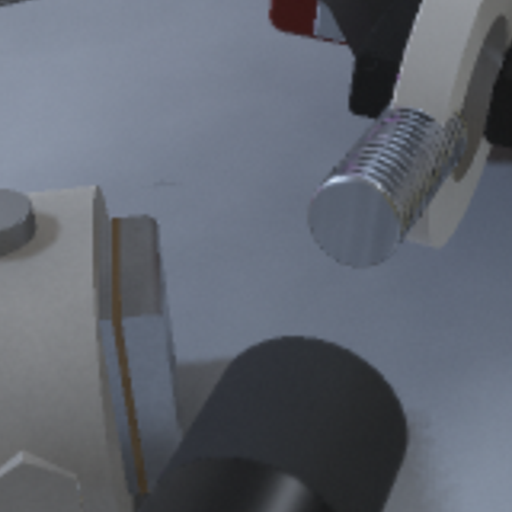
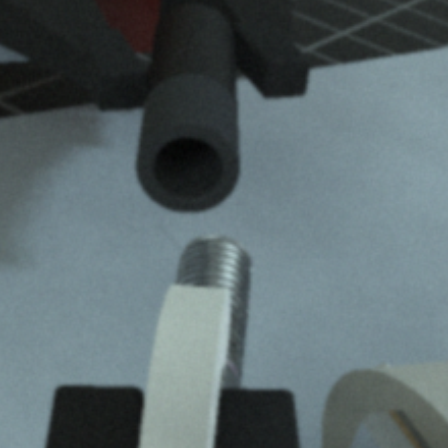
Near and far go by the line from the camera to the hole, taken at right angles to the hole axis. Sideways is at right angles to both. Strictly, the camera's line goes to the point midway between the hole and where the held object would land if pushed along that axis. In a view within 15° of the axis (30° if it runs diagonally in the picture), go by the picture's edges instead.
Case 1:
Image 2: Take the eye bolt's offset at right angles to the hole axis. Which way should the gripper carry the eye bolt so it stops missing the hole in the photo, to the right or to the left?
It should carry it to the left.
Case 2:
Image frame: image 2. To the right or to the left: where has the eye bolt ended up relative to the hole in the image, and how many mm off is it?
To the right, 4.5 mm
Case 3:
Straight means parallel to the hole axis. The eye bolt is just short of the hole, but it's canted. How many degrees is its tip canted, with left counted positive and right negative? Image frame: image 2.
-5°
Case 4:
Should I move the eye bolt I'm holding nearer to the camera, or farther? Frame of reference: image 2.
I should move it farther.
